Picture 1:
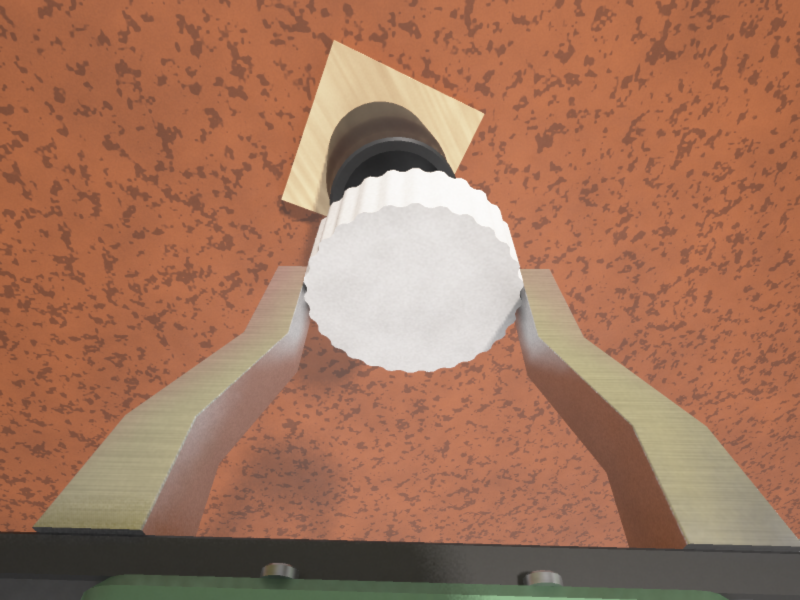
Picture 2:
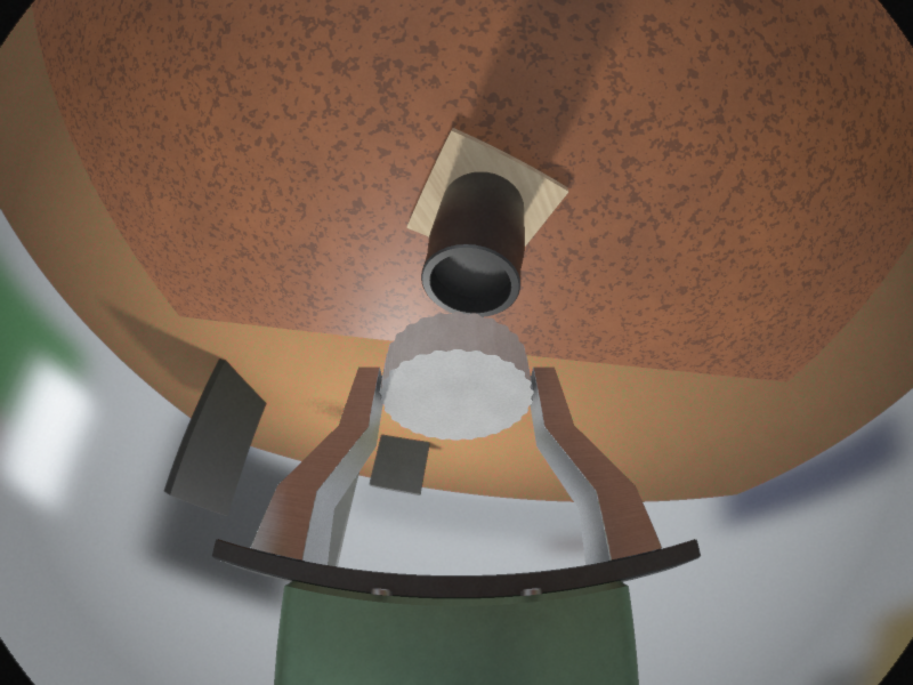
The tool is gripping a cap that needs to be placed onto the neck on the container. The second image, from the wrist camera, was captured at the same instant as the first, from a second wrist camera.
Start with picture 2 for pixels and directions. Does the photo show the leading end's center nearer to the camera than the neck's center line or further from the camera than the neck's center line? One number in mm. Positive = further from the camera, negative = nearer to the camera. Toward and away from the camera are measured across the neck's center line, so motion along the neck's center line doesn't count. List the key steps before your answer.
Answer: Picture 2: leading end at (456, 366), neck at (470, 285)
Picture 1: leading end at (412, 260), neck at (395, 205)
Let g be the gap along the axis, d the offset away from picture 2's camera, and s the offset to the right in picture 2
s ≈ -0.1 mm
In picture 2 it looks 30.4 mm out along the axis: 0.7 g + 0.71 d = 30.4
In picture 1 it looks 15.4 mm out along the axis: 0.34 g - 0.87 d - 0.34 s = 15.4
Solving: g = 43.9 mm, d = -0.5 mm
Answer: -0.5
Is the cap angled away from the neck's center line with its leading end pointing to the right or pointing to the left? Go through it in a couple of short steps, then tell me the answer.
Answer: Leading end at (456, 366)
10 mm back along its center line: (456, 387)
If it were straight, that would be at (452, 389)
The difference has a component of 3.4 px to the right
At about 2.8 px/mm, that's 3.4 / 2.8 = 1.2 mm
Its tail end leans asin(1.2 / 10) = 7° that way, so its leading end points to the left
Answer: Left
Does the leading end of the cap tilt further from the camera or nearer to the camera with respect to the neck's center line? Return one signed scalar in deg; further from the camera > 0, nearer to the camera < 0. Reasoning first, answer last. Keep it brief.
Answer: Leading end at (456, 366)
10 mm back along its center line: (456, 387)
If it were straight, that would be at (452, 389)
The difference has a component of 2.3 px nearer to the camera
At about 1.3 px/mm, that's 2.3 / 1.3 = 1.8 mm
Its tail end leans asin(1.8 / 10) = 10° that way, so its leading end points further from the camera
Answer: 10
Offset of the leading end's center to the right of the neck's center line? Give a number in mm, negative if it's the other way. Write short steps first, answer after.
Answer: Leading end at (456, 366), neck at (470, 285)
Gap along the axis ≈ 43.7 mm
Pushed straight on, it lands at (469, 285)
Its miss has a component of 0.3 px to the left
Scale that way ≈ 2.2 px/mm
Offset = 0.3 / 2.2 = 0.1 mm
Answer: -0.1
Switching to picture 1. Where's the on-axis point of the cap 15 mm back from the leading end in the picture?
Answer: (412, 296)
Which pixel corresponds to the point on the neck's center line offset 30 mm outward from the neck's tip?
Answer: (406, 239)
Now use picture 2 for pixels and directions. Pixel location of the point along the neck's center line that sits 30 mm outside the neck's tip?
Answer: (461, 338)
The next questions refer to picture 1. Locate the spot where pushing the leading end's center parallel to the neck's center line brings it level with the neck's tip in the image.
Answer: (396, 206)
